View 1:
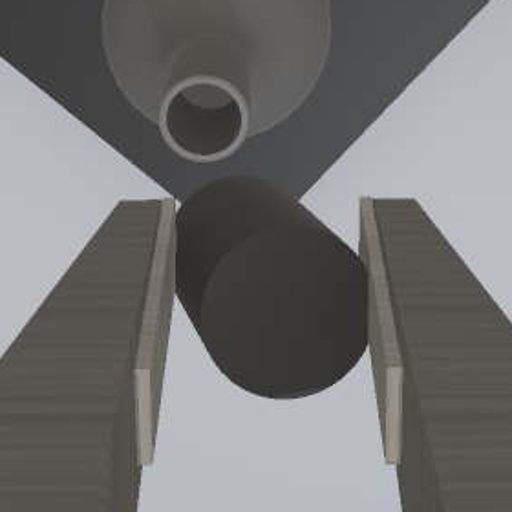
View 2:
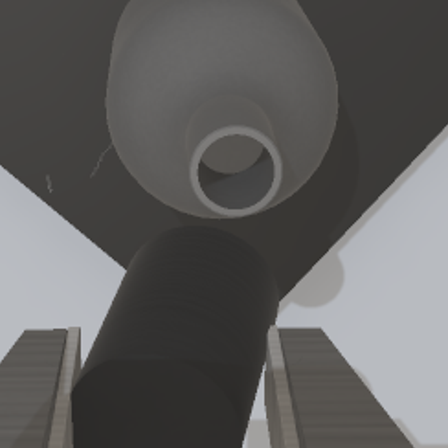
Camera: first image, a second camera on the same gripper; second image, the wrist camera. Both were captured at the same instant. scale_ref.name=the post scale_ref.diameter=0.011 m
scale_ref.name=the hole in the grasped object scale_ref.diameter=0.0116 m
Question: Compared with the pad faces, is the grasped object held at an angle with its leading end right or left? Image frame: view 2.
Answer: right
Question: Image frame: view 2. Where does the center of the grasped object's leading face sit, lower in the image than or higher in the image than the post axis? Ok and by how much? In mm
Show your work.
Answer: Leading end at (201, 294), post at (236, 172)
Gap along the axis ≈ 42.7 mm
Pushed straight on, it lands at (191, 182)
Its miss has a component of 10.6 px toward the bottom of the picture
Scale that way ≈ 8.34 px/mm
Offset = 10.6 / 8.34 = 1.3 mm
=> lower, 1.3 mm
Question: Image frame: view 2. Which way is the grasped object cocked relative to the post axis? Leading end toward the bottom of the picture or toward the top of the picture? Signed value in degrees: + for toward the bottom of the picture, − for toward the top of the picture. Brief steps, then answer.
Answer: Leading end at (201, 294)
20 mm back along its center line: (160, 409)
If it were straight, that would be at (208, 370)
The difference has a component of 41.3 px toward the bottom of the picture
At about 11.48 px/mm, that's 41.3 / 11.48 = 3.6 mm
Its rear end leans asin(3.6 / 20) = 10° that way, so its leading end points toward the top of the picture
=> -10
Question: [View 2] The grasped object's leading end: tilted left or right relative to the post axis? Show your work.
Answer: Leading end at (201, 294)
20 mm back along its center line: (160, 409)
If it were straight, that would be at (208, 370)
The difference has a component of 47.9 px left
At about 12.3 px/mm, that's 47.9 / 12.3 = 3.9 mm
Its rear end leans asin(3.9 / 20) = 11° that way, so its leading end points right
=> right
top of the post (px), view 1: (203, 119)
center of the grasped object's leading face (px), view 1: (239, 250)
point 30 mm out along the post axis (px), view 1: (190, 213)
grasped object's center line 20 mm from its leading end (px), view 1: (280, 302)
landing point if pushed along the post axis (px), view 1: (247, 109)
